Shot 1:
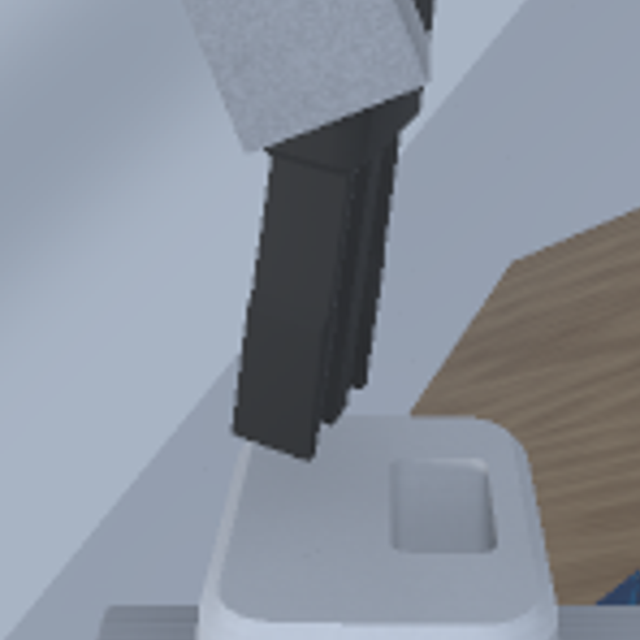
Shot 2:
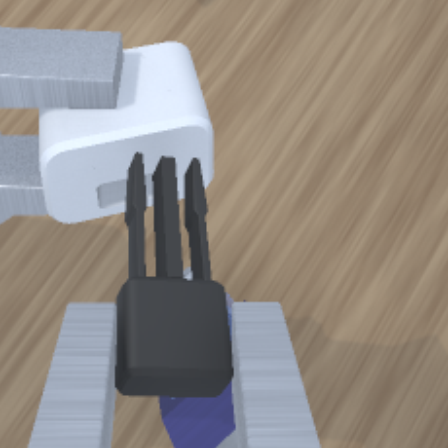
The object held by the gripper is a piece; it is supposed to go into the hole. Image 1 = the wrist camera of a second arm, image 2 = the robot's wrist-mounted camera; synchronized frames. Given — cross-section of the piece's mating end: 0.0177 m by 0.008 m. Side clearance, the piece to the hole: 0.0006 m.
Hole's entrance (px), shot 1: (441, 502)
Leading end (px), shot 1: (301, 407)
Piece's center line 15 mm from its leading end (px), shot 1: (324, 246)
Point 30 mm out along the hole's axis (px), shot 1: (440, 144)
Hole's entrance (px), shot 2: (134, 189)
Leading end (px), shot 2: (163, 164)
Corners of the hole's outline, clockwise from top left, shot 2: (96, 185), (170, 169), (172, 193), (99, 210)
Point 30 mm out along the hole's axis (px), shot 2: (155, 320)
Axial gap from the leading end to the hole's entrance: 5.1 mm
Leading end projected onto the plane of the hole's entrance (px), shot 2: (159, 146)
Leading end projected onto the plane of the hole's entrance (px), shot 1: (300, 466)

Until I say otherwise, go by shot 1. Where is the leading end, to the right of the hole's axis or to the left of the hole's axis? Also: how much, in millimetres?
13.1 mm left

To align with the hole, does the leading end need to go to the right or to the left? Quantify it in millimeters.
13.1 mm right

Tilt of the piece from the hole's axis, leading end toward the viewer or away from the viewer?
Away

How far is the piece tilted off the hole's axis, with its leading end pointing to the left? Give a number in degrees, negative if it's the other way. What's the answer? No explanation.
8

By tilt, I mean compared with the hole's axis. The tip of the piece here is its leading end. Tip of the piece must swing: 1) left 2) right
2

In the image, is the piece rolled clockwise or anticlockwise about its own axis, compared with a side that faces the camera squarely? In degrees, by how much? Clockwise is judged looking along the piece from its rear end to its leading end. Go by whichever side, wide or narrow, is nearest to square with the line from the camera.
18° clockwise

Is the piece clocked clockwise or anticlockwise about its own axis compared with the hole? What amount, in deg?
17° clockwise

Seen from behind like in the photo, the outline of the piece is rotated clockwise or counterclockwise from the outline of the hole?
clockwise

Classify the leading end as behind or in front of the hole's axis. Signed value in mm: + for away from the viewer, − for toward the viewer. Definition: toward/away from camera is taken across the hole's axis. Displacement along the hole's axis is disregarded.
7.3

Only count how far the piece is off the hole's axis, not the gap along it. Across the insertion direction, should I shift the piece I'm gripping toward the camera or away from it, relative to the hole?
I should shift it toward the camera.

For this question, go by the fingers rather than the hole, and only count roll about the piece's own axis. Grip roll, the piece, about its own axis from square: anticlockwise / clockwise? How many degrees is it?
16° clockwise

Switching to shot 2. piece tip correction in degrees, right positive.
-8

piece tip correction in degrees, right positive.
-8
